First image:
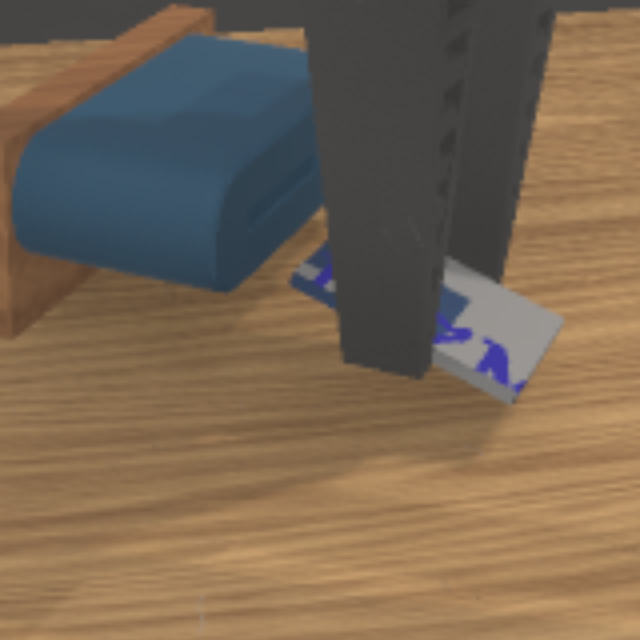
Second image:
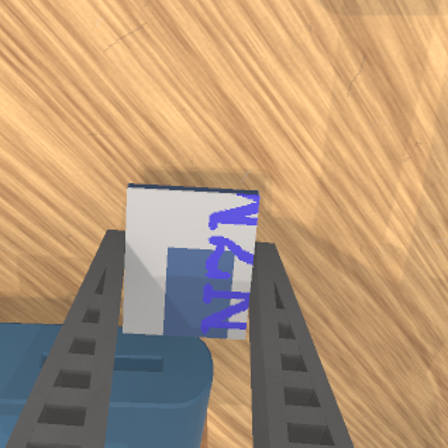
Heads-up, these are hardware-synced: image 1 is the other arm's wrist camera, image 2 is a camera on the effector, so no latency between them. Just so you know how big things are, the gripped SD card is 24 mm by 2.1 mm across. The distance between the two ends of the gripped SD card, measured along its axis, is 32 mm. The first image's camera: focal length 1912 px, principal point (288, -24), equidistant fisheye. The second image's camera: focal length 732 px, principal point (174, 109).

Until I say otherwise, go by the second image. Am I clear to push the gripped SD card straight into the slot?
Not yet. Tilt the gripped SD card's rear end 20.2° towards the camera, pivoting on its leading end. Turn it 2.6° counterclockwise, as seen from its rear end. Move the gripped SD card 16.2 mm left. Then guide it straight in.
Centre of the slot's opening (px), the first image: (284, 190)
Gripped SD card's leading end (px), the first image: (324, 245)
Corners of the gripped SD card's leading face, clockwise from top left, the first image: (293, 271), (358, 209), (352, 221), (287, 284)
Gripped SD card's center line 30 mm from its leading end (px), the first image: (526, 353)
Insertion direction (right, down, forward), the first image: [-0.92, -0.12, 0.37]
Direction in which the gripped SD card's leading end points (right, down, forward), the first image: [-0.86, -0.44, 0.25]
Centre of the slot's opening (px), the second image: (102, 362)
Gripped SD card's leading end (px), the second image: (183, 333)
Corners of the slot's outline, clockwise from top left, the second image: (43, 354), (161, 358), (160, 369), (41, 366)
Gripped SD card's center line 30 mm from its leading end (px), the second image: (192, 198)
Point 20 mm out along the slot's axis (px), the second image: (101, 307)
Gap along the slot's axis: 12.6 mm
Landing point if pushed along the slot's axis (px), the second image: (179, 366)
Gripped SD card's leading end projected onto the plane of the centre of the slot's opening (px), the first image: (236, 229)
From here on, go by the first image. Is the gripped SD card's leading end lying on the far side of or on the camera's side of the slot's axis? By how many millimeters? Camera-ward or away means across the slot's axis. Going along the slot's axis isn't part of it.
Camera's side, 14.9 mm
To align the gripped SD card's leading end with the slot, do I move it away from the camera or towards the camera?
Away
